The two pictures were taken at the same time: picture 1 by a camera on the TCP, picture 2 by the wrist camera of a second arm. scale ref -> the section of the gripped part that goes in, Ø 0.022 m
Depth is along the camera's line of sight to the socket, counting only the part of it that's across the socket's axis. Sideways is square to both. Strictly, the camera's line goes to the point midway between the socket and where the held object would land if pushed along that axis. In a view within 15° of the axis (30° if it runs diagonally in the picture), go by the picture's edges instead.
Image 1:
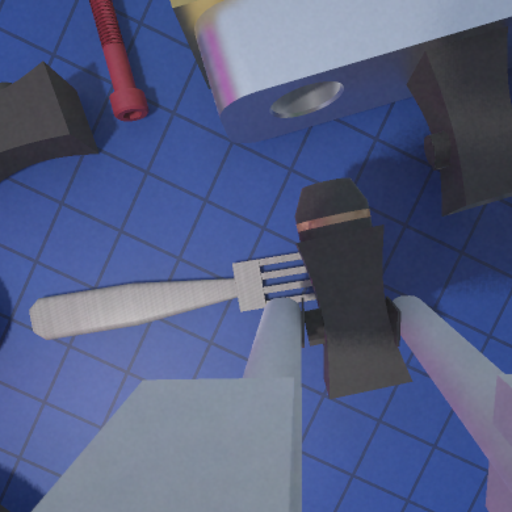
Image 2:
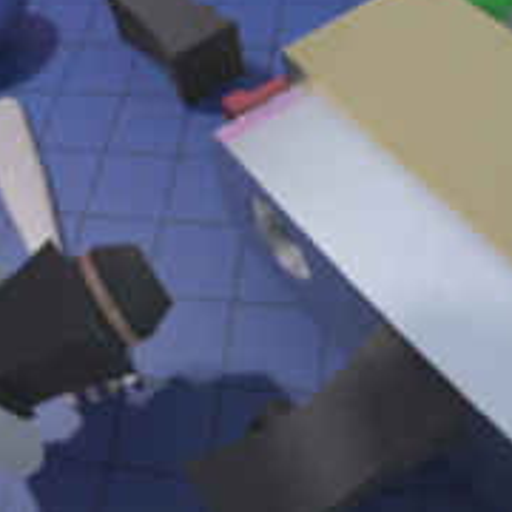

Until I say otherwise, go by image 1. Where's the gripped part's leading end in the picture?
[325, 183]

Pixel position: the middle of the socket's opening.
[306, 100]

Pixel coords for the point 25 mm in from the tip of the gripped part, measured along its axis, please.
[342, 267]

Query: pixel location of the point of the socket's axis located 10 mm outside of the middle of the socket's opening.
[315, 132]

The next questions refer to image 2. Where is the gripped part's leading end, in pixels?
[155, 273]

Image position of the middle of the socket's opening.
[276, 236]

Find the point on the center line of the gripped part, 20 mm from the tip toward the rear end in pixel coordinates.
[73, 318]

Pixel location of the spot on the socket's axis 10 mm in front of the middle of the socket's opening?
[239, 260]

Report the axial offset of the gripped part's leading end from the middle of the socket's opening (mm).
27.9 mm

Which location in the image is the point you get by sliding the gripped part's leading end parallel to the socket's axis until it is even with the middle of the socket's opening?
[264, 205]

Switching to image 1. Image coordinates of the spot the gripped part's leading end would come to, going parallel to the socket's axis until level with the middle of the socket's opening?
[299, 90]

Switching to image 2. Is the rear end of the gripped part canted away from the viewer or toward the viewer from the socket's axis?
Away

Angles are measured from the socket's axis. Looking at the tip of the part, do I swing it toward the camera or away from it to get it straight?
Away

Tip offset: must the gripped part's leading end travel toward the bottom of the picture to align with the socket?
Yes

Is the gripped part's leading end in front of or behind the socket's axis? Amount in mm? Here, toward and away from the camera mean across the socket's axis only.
In front, 7.2 mm
